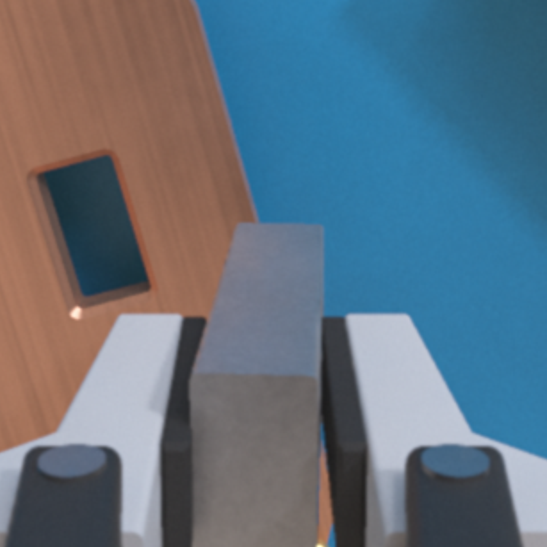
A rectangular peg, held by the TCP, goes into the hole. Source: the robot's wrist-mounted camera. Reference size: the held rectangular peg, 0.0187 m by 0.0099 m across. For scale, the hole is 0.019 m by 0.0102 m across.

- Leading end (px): (279, 303)
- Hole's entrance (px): (92, 235)
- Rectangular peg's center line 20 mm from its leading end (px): (269, 377)
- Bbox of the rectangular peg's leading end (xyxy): [234, 222, 323, 383]
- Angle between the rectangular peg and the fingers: 4°
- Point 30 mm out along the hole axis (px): (50, 322)
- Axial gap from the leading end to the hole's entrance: 18.7 mm
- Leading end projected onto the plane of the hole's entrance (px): (277, 251)
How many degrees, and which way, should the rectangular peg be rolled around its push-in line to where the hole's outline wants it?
15° counterclockwise.
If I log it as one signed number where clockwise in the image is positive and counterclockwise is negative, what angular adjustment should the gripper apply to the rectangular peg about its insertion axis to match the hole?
-15°
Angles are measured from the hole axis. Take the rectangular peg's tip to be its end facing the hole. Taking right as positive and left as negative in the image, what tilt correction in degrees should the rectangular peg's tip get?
-3°
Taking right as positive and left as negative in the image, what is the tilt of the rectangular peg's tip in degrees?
3°
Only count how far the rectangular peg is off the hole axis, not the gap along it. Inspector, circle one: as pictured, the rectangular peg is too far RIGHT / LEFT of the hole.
Right
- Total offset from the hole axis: 23.7 mm
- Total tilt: 3°
